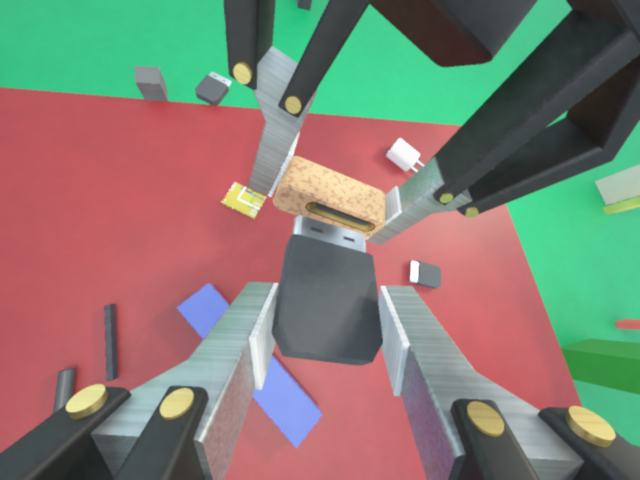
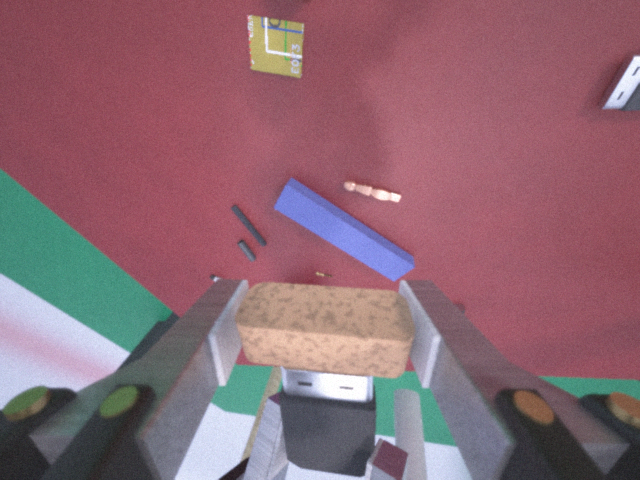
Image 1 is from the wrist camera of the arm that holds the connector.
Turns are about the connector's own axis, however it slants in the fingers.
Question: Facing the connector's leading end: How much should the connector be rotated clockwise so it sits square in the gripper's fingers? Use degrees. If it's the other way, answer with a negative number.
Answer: 22.8

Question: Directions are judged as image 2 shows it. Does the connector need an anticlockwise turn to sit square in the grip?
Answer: No

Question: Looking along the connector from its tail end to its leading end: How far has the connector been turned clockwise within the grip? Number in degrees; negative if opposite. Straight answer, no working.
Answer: 22.8

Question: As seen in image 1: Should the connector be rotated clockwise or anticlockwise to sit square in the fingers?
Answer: Anticlockwise
